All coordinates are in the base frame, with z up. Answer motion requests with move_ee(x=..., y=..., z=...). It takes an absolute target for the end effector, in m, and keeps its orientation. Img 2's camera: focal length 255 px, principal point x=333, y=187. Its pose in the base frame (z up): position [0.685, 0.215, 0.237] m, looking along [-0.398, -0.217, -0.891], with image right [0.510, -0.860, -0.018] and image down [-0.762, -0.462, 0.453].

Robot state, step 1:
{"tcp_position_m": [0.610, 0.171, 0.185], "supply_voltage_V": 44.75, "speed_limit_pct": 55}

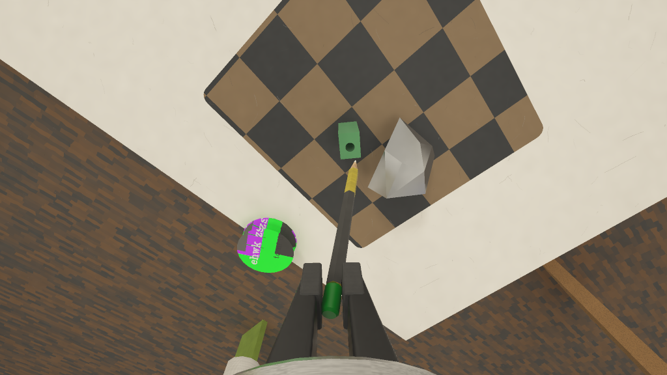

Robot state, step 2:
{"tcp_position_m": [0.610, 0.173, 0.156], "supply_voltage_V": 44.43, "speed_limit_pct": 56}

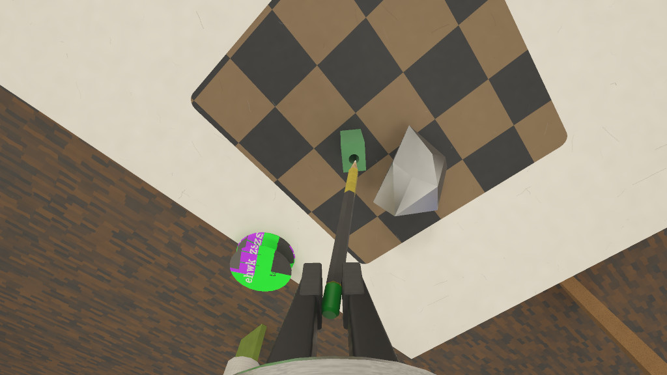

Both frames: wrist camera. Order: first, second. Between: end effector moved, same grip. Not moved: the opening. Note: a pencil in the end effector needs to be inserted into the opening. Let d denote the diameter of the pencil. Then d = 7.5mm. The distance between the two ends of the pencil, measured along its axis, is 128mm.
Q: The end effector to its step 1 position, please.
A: move_ee(x=0.610, y=0.171, z=0.185)
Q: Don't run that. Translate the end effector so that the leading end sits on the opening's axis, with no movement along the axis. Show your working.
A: Now at [0.610, 0.173, 0.156]
Move by [0.000, 0.001, 0.000]
x: 0.610 + 0.000 = 0.610
y: 0.173 + 0.001 = 0.174
z: 0.156 + 0.000 = 0.156
Answer: move_ee(x=0.610, y=0.174, z=0.156)
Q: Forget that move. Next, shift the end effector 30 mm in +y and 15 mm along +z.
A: move_ee(x=0.610, y=0.203, z=0.171)
